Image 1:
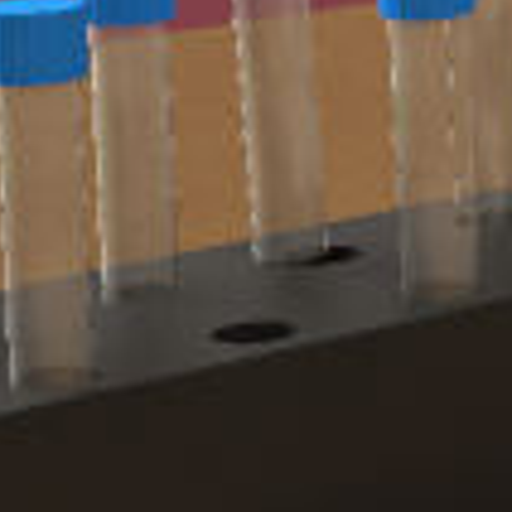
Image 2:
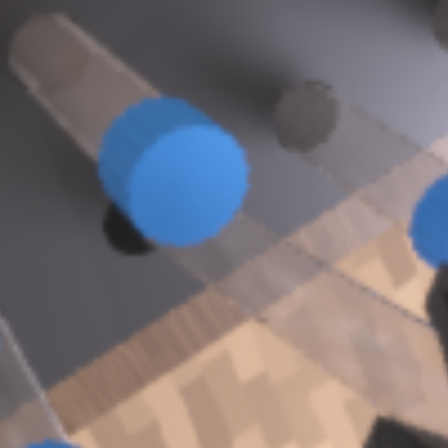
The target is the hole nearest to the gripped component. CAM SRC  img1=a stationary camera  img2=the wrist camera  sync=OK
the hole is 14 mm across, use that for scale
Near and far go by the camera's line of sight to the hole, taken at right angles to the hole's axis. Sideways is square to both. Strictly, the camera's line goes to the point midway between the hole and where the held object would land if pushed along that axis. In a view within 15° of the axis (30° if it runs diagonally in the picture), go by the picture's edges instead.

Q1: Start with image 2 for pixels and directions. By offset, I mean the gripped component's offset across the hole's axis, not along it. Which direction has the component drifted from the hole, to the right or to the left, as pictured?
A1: It has drifted to the right.

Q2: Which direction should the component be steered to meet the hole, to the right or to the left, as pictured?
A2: It should be steered to the left.

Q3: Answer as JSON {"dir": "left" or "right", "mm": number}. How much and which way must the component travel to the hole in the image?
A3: {"dir": "left", "mm": 4.9}

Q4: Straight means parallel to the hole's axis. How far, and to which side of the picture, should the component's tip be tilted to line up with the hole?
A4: 6.4° to the right

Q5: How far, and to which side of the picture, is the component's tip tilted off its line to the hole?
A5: 6.4° to the left

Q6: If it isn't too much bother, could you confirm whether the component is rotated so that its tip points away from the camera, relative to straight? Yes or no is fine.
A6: Yes

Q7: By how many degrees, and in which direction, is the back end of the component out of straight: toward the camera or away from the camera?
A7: 3.8°, toward the camera
